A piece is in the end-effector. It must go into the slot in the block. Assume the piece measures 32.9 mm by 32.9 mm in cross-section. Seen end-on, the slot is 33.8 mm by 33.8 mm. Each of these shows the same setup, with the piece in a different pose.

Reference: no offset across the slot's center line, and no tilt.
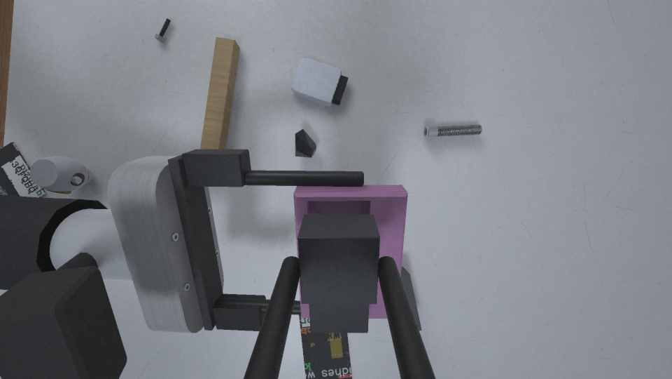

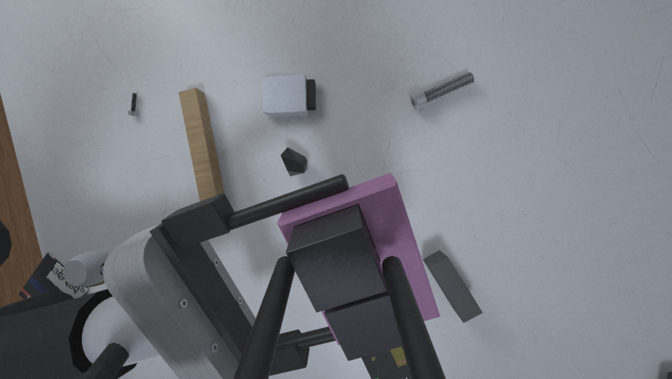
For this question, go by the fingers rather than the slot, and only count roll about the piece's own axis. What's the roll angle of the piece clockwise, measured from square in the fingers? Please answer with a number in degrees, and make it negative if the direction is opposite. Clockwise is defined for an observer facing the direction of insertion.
-21
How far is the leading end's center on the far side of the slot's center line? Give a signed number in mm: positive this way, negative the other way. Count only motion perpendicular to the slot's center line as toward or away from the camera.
0.1
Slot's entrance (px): (337, 244)

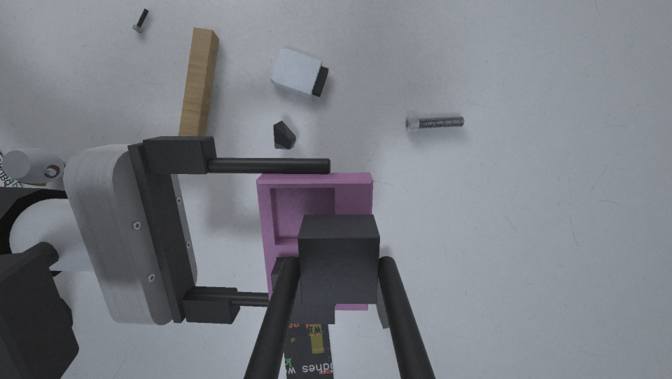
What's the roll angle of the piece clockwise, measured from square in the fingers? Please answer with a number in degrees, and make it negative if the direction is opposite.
0
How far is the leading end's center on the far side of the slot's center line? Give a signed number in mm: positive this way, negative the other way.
5.1
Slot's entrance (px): (303, 217)

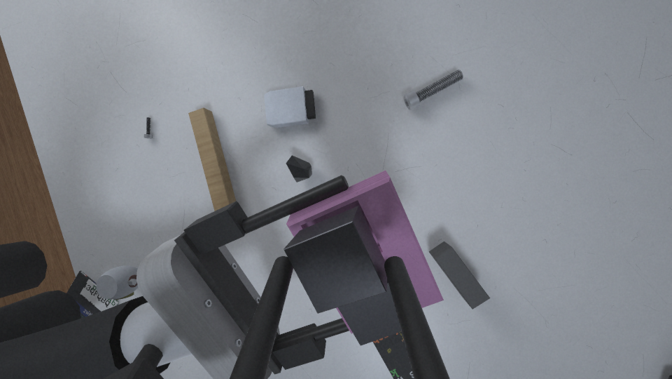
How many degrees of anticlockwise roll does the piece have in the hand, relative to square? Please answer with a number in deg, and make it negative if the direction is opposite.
26
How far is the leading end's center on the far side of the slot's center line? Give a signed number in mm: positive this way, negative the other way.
-2.4
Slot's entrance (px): (342, 238)
